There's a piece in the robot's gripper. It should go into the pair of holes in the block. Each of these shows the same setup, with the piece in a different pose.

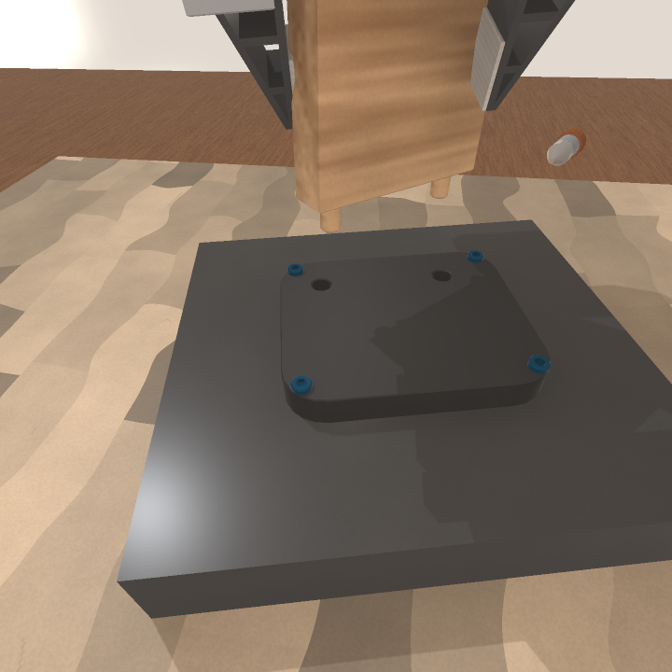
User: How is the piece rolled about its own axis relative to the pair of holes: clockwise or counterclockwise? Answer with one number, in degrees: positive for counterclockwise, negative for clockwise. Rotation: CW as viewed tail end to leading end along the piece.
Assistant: +29
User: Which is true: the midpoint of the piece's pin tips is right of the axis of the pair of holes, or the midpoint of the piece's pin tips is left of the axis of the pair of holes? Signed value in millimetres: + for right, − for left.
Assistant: +0.7
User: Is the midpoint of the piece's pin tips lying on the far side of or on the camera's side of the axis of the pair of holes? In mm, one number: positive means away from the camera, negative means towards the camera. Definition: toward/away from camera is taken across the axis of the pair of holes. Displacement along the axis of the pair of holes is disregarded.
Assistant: -2.5
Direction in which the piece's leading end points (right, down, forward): [-0.01, 0.77, 0.64]

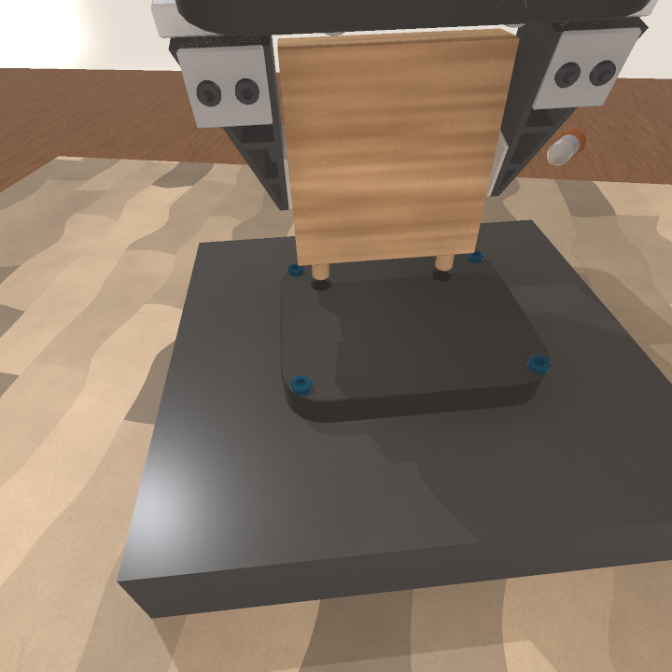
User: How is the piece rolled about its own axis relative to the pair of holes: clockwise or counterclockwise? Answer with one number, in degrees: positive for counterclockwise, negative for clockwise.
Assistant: 0
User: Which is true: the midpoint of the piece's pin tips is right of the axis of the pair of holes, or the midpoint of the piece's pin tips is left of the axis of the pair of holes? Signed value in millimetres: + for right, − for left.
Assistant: 0.0
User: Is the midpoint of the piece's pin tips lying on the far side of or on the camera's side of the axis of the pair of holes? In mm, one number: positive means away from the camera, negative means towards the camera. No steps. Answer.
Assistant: 0.0
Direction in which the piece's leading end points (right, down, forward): [0.02, 0.74, 0.68]

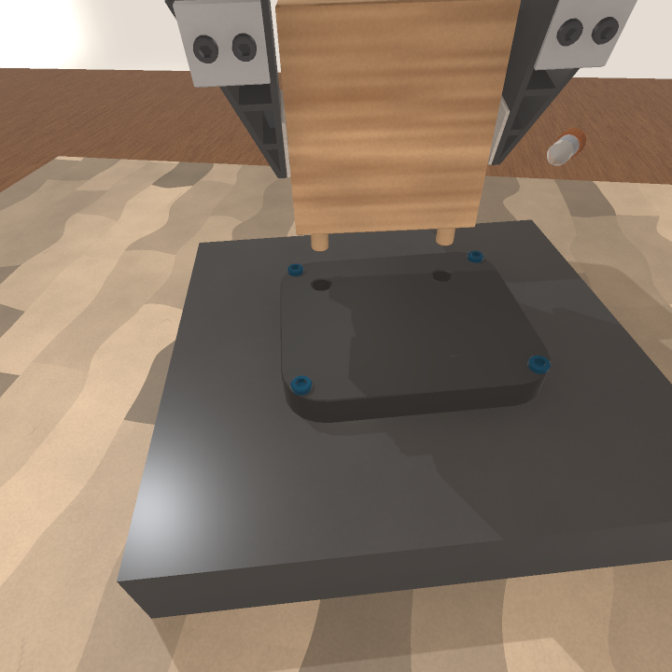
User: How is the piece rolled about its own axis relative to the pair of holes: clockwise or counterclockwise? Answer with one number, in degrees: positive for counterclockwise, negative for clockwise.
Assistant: -3
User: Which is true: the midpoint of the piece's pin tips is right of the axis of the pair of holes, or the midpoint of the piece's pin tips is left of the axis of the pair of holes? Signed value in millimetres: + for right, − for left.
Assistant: -0.6
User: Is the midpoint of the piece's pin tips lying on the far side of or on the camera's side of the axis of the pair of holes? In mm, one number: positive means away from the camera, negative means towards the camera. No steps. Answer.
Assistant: +5.2
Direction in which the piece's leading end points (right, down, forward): [0.02, 0.74, 0.68]

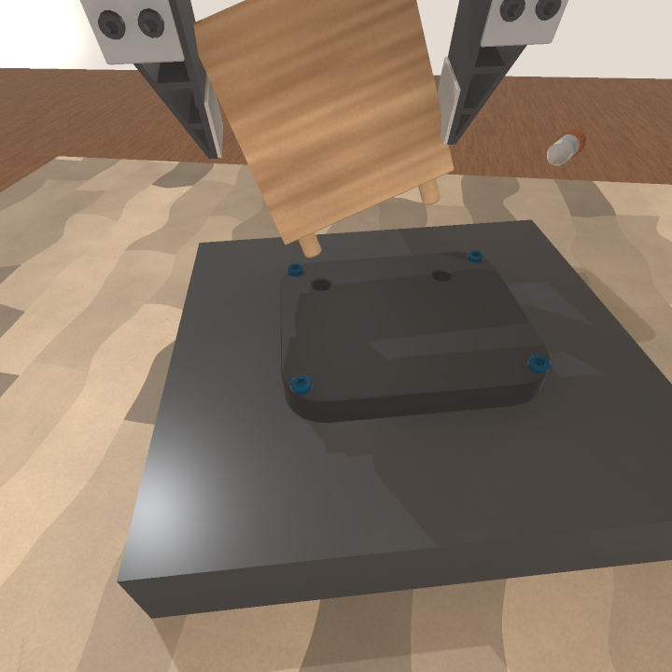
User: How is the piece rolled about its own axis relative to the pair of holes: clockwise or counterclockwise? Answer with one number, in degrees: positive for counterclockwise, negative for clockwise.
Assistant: +9
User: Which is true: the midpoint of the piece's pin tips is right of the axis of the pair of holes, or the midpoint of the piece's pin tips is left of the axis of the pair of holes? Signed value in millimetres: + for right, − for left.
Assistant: -3.8
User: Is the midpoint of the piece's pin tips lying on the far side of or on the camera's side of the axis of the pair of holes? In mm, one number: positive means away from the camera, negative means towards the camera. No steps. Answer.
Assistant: +3.9
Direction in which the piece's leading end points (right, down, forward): [0.35, 0.79, 0.51]

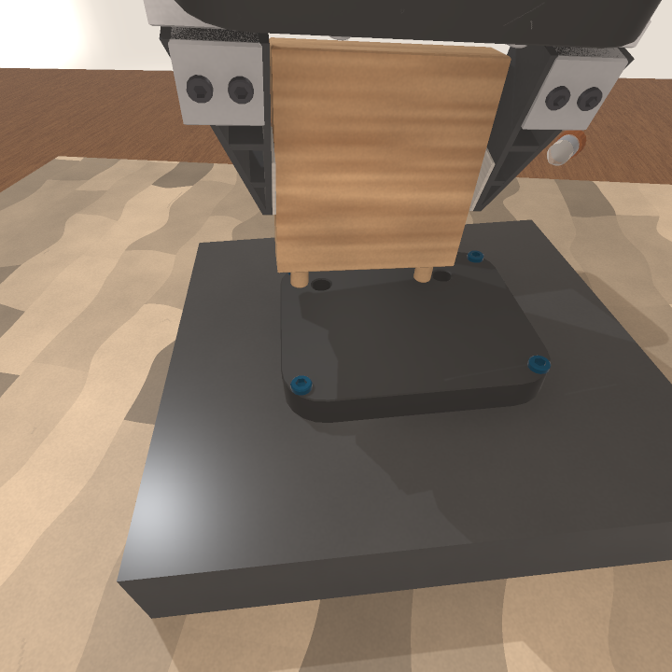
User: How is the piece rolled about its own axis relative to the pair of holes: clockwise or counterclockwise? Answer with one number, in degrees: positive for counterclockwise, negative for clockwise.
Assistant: +4
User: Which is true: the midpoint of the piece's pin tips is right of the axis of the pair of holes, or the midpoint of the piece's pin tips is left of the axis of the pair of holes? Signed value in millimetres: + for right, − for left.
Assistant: -6.8
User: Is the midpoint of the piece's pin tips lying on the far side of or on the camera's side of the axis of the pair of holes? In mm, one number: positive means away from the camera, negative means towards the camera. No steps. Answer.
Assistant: -4.3
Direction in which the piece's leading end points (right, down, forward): [-0.06, 0.74, 0.67]

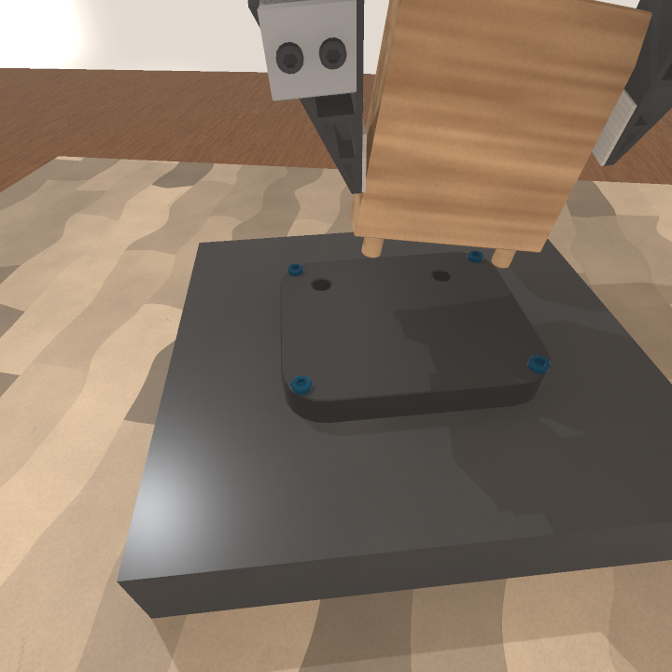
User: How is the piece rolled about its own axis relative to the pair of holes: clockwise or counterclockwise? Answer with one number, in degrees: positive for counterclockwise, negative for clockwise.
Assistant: 0
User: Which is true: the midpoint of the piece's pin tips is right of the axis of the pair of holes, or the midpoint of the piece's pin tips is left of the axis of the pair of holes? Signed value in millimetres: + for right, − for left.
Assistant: +16.7
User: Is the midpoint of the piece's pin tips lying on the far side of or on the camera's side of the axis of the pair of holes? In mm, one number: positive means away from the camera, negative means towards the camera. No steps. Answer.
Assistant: -6.4
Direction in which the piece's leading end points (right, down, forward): [-0.15, 0.74, 0.65]

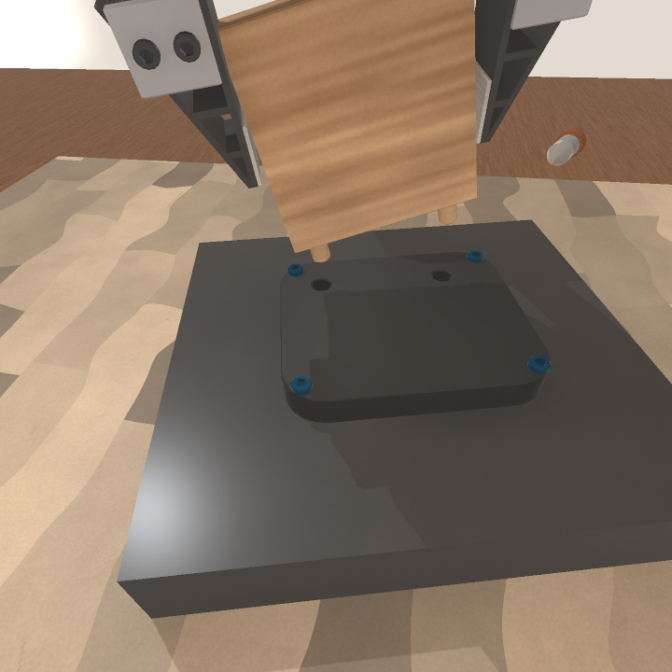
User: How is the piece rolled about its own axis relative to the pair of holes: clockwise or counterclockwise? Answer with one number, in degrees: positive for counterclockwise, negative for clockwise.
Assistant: +4
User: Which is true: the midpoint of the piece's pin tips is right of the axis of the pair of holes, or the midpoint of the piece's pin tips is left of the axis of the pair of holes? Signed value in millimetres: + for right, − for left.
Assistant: +0.1
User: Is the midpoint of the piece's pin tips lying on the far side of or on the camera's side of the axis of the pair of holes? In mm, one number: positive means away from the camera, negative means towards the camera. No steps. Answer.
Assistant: +0.3
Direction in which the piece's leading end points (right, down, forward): [0.23, 0.67, 0.71]

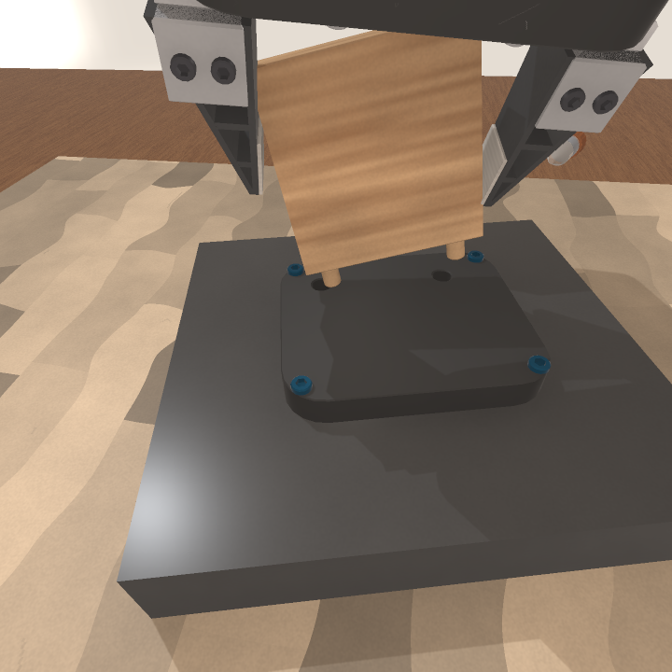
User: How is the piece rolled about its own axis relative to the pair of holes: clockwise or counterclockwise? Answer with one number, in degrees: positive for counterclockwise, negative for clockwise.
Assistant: -1
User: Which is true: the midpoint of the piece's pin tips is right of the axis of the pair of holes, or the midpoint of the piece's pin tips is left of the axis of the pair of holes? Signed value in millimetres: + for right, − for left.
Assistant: +3.7
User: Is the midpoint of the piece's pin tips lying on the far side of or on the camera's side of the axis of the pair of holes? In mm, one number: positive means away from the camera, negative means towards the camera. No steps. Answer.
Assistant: -0.3
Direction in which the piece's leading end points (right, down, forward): [0.21, 0.76, 0.62]
